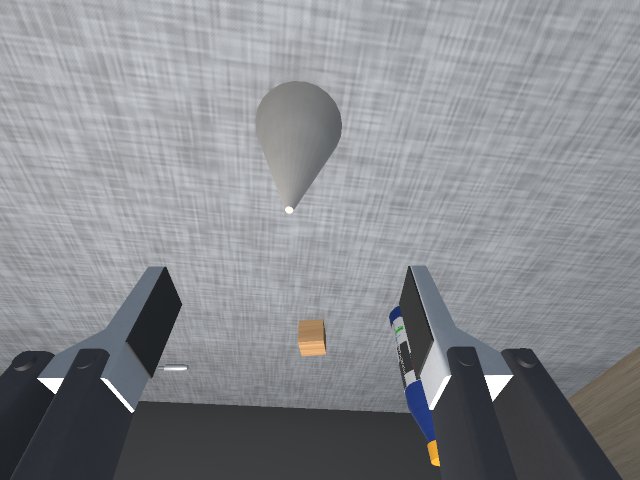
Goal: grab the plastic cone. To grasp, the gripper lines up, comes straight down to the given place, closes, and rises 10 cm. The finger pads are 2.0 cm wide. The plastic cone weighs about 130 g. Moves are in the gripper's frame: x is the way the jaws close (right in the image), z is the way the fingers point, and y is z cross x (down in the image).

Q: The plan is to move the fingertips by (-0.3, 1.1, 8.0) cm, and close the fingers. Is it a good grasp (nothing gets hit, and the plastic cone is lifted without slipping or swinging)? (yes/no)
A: yes
